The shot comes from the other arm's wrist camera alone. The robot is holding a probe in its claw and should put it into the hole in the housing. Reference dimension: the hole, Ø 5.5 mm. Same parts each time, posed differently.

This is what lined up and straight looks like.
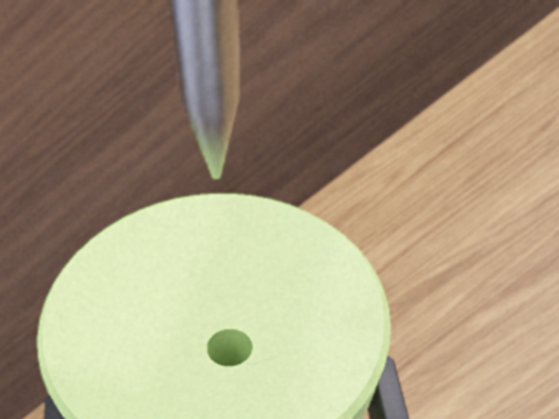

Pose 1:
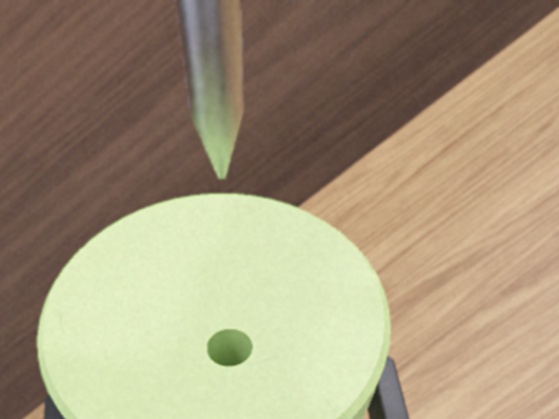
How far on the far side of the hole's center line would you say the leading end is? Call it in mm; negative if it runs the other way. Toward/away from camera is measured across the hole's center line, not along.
3.9
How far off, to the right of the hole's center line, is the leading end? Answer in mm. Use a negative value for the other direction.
0.5
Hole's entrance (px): (229, 347)
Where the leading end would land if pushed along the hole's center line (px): (231, 320)

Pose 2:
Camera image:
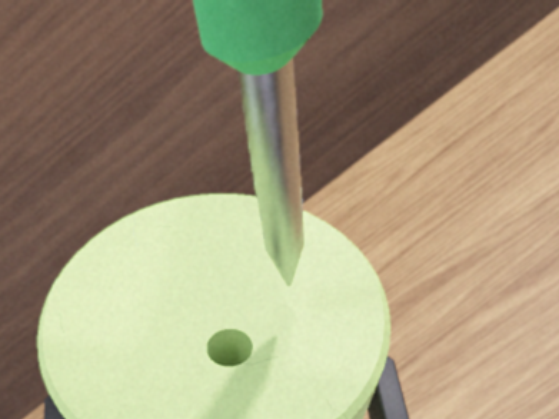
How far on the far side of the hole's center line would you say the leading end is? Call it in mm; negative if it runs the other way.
5.3
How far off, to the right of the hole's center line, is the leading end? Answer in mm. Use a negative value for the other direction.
6.8
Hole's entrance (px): (229, 347)
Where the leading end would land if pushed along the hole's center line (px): (286, 311)
